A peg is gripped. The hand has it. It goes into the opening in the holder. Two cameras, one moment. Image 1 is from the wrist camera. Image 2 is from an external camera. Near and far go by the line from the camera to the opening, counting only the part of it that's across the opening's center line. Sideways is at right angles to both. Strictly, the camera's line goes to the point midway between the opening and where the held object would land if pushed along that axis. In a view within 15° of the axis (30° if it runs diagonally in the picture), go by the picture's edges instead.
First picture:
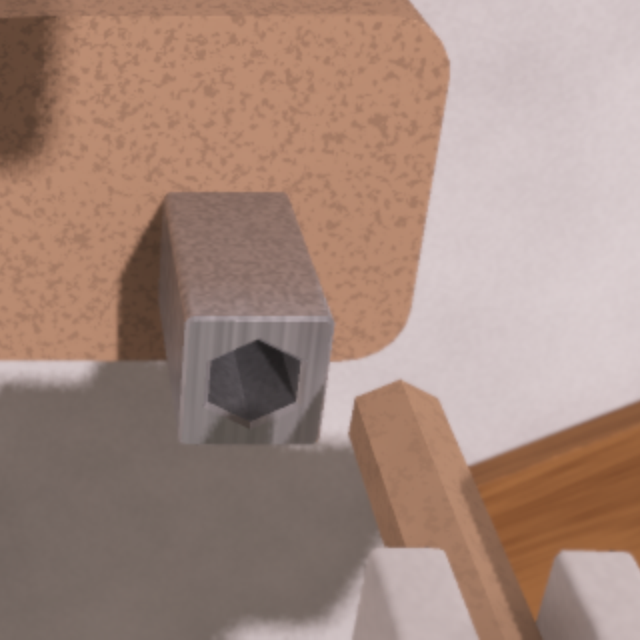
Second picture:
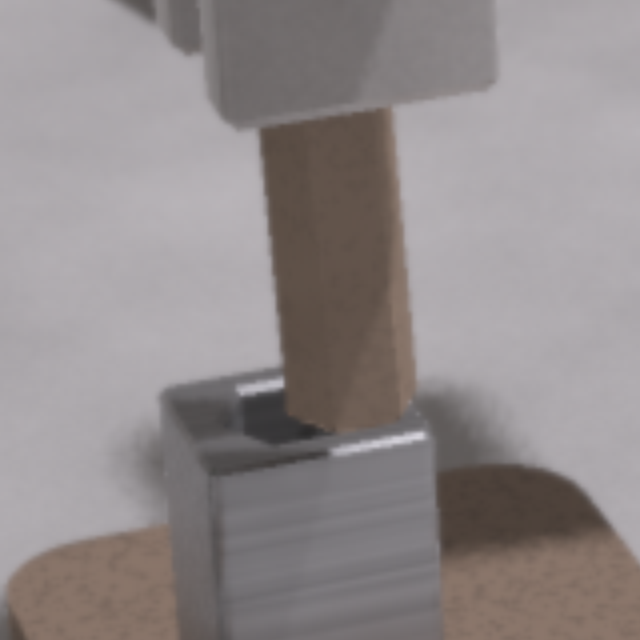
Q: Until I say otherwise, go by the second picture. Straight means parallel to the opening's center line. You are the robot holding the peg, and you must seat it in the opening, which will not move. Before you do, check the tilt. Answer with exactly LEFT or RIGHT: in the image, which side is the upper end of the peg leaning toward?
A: LEFT
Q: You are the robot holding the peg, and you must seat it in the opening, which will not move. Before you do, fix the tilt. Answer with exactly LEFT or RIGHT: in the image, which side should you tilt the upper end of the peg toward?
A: RIGHT
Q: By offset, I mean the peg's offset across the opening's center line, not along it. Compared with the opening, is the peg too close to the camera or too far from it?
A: Too close
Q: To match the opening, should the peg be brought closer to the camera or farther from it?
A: Farther
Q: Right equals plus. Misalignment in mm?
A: 4 mm
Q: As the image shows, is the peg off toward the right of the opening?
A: Yes
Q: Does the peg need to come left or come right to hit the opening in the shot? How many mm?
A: Left, 4 mm
